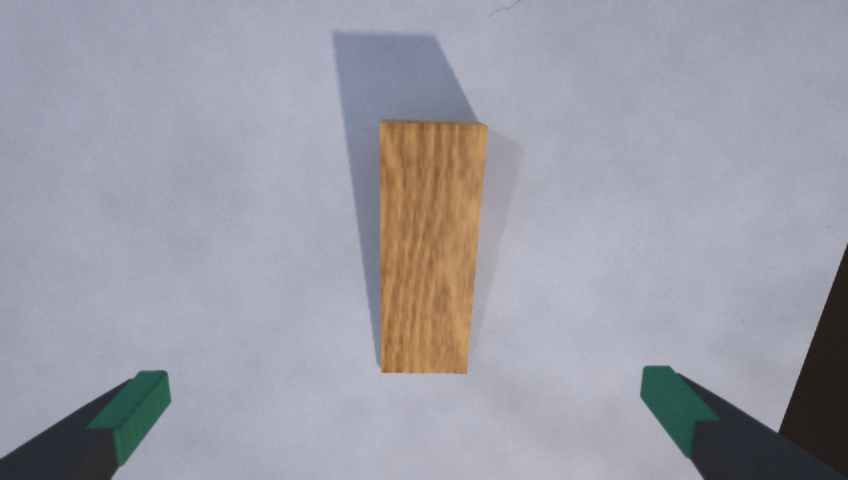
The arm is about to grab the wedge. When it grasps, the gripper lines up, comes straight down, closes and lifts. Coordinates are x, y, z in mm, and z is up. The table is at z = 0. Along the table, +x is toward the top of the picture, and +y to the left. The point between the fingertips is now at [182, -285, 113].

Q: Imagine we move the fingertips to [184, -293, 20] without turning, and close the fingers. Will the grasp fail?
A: Yes

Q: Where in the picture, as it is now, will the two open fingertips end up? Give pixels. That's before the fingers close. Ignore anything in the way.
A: [288, 255] and [563, 254]

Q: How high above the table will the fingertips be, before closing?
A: 20 mm

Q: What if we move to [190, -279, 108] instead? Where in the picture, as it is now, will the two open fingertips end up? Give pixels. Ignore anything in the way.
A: [148, 344] and [609, 340]

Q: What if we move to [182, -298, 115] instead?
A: [226, 389] and [699, 384]
